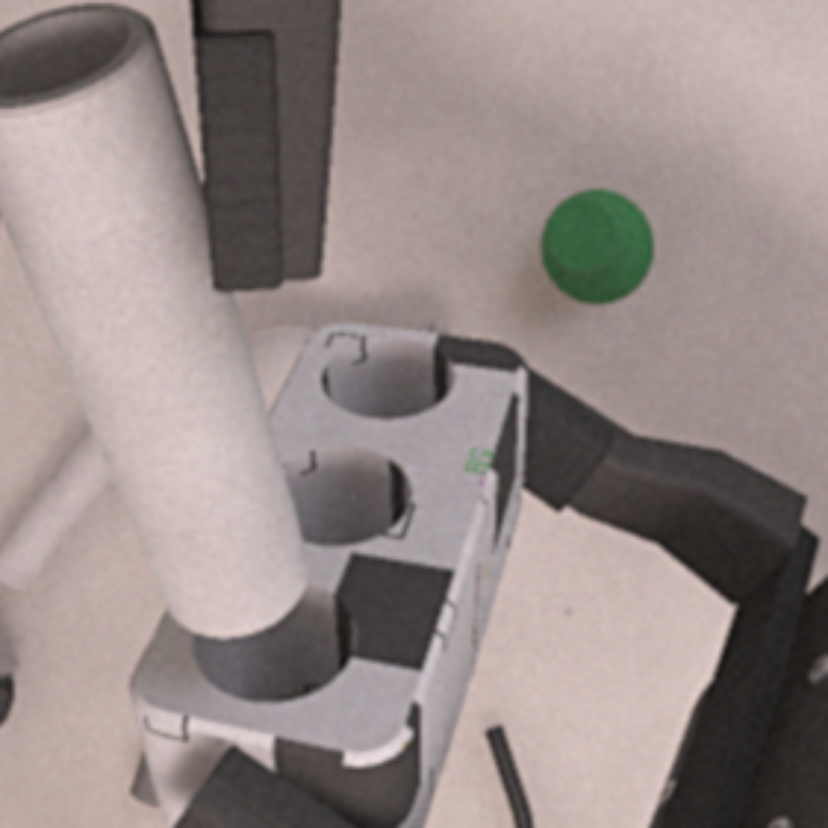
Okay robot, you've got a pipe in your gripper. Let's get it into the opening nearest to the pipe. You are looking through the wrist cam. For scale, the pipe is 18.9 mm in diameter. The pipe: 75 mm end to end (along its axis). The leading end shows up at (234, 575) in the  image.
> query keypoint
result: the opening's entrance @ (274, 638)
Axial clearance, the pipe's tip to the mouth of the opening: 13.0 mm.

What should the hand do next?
Swing the pipe's rear end 6 deg right and 6 deg to the far side, pivoting on its leading end. Shift the pipe 3.9 mm right. Then slide it straight in.
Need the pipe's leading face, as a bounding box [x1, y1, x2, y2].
[162, 518, 308, 637]
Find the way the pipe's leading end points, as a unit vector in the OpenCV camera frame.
[0.26, 0.61, 0.75]
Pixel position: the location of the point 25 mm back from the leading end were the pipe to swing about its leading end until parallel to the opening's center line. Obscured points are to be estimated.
(209, 421)
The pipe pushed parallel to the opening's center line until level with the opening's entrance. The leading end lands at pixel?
(245, 643)
